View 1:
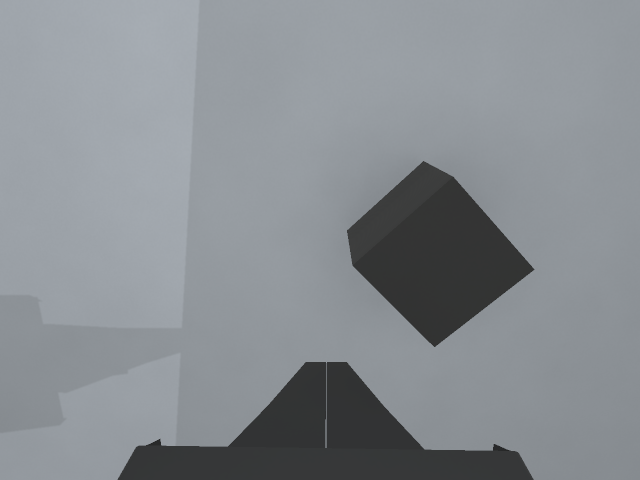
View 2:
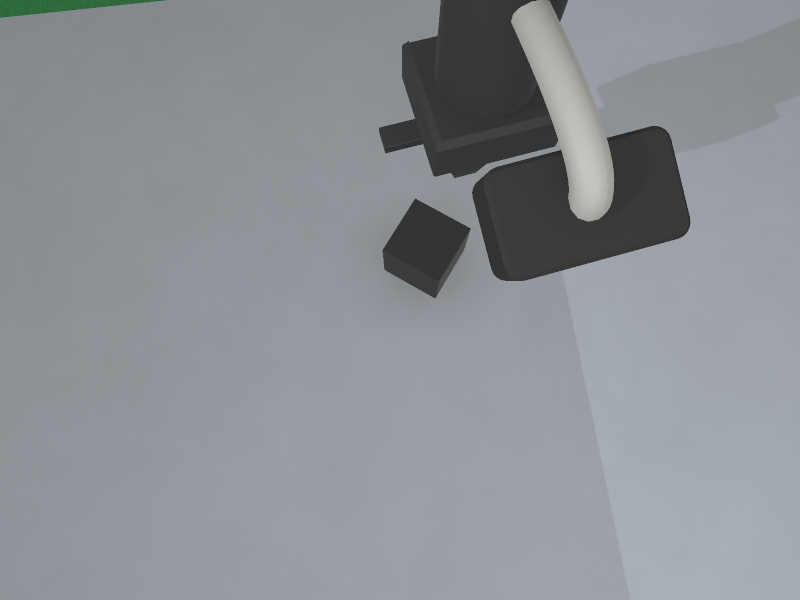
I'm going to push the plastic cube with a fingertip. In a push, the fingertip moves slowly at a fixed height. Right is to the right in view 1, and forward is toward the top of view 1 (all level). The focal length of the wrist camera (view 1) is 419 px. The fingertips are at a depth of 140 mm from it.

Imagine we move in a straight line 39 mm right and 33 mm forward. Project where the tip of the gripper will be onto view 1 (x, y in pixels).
(452, 276)

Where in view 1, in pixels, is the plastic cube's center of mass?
(428, 247)

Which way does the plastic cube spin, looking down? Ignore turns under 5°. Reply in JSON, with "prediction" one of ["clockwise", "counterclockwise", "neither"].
{"prediction": "counterclockwise"}

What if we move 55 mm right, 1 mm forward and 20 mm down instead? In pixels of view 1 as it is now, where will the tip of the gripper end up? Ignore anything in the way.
(473, 335)
